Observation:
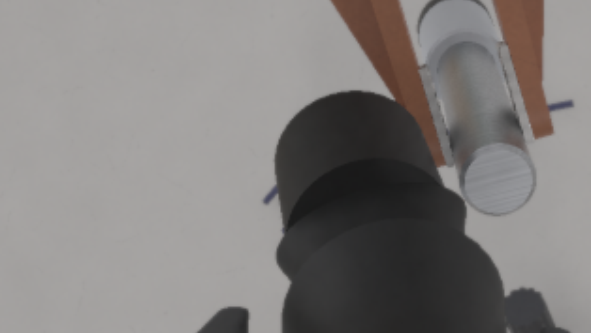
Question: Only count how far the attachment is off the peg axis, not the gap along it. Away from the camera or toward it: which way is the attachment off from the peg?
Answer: toward
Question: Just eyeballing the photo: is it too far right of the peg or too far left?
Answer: It's too far left.
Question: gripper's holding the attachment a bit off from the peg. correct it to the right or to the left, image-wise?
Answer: to the right
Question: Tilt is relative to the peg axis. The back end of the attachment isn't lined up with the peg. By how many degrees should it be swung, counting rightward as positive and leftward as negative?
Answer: -7°
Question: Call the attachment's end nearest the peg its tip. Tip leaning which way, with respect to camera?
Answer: Toward the camera.
